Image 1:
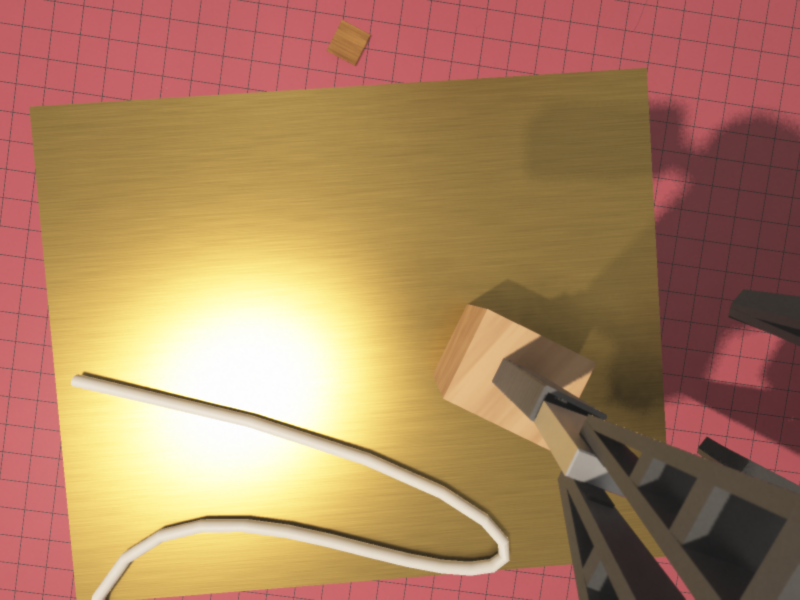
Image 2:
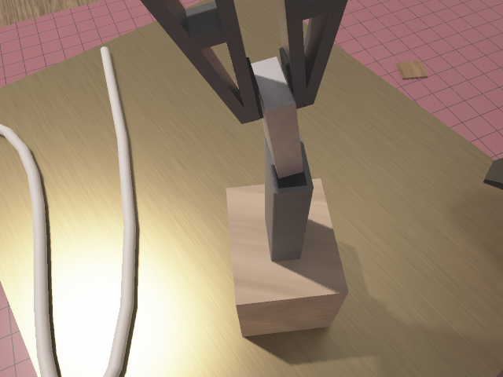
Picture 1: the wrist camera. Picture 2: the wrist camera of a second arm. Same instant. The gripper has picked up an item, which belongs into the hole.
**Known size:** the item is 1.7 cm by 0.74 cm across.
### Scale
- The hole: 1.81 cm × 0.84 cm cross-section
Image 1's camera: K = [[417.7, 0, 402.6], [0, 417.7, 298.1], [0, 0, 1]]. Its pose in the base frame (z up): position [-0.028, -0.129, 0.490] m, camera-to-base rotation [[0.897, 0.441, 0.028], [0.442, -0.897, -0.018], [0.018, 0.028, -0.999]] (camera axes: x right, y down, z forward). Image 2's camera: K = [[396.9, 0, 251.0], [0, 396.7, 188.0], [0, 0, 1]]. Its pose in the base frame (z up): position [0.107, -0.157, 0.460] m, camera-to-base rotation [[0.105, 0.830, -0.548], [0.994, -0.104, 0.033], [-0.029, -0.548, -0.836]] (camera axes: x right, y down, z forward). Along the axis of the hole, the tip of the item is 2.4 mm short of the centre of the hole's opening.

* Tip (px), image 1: (565, 420)
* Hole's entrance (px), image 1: (568, 417)
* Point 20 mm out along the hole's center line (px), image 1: (600, 441)
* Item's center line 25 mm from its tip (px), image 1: (600, 467)
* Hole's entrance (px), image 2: (288, 162)
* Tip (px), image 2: (283, 153)
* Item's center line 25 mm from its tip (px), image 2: (273, 91)
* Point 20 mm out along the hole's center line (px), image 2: (291, 115)
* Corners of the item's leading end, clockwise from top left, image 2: (265, 135), (288, 129), (303, 172), (278, 179)
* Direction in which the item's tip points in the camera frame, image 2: [0.17, 0.53, 0.83]
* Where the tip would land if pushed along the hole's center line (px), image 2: (283, 158)
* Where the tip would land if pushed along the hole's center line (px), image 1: (562, 418)
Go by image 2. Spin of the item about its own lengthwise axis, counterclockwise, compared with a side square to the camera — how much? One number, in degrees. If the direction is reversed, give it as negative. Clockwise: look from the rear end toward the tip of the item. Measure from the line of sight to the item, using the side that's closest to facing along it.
7
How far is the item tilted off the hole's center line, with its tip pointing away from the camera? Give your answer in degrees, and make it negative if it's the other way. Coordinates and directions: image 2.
2
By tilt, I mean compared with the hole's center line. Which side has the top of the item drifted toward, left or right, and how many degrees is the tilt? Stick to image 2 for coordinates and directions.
Left, 8°
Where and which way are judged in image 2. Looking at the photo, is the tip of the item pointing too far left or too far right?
It's pointing too far right.
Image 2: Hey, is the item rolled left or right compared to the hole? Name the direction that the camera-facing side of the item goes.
Right
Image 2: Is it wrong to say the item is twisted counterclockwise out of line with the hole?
No
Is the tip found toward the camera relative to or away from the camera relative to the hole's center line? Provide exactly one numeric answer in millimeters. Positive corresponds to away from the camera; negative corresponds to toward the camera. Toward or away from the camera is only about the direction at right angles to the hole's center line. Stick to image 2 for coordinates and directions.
1
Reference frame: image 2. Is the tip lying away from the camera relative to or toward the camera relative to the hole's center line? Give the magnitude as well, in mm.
Away, 1 mm
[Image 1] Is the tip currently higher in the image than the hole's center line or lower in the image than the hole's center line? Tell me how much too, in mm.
0 mm
